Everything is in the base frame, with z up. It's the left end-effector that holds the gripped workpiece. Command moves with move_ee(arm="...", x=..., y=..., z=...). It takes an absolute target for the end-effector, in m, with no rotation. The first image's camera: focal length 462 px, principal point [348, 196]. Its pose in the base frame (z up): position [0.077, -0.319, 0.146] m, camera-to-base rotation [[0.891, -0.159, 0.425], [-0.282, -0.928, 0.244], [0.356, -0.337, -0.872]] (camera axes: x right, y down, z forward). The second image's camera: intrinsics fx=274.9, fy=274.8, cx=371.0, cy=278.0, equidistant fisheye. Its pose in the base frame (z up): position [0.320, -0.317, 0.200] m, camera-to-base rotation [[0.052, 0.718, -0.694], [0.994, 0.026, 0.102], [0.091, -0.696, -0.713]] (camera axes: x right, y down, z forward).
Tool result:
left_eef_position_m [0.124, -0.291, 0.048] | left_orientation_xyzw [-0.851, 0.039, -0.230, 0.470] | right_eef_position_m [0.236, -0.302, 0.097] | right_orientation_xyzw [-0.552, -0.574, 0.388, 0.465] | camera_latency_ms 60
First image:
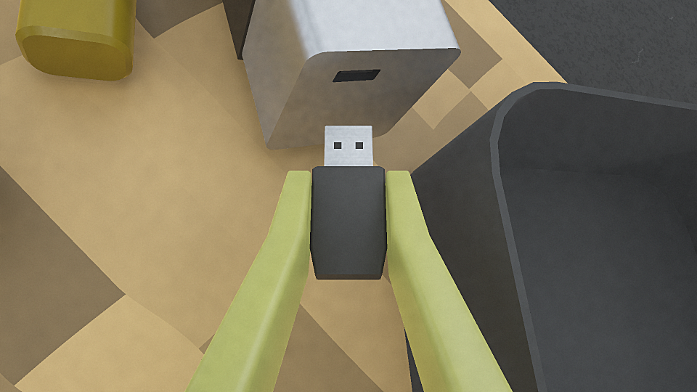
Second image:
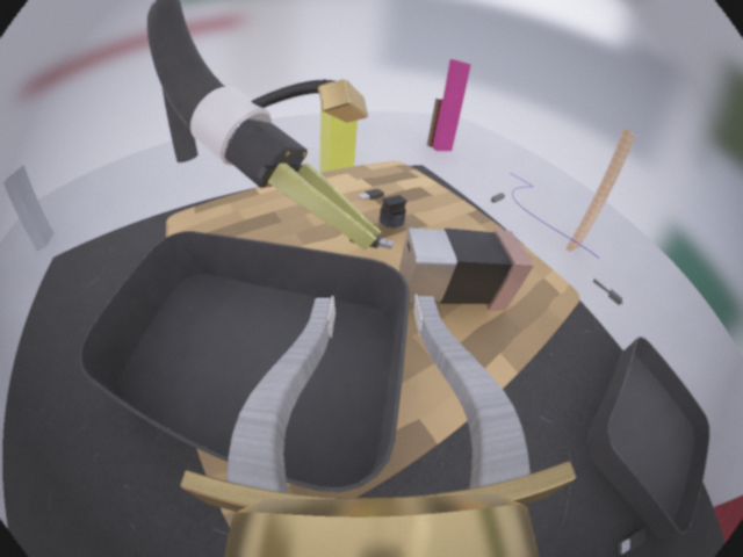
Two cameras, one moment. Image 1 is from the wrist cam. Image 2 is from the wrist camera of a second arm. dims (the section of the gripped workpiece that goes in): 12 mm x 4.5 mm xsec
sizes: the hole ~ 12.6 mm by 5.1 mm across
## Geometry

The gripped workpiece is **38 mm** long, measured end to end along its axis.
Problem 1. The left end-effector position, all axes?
[0.124, -0.291, 0.048]
